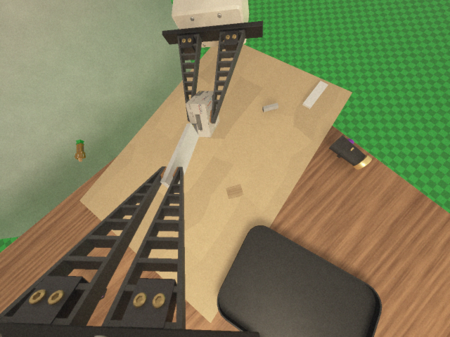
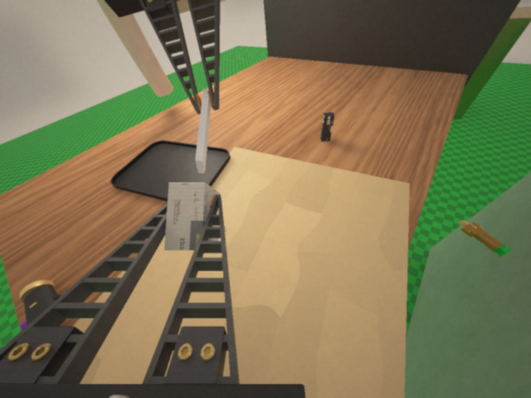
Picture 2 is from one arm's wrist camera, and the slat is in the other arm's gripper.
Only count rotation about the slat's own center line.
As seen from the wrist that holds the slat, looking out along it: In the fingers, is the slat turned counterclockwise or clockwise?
Counterclockwise
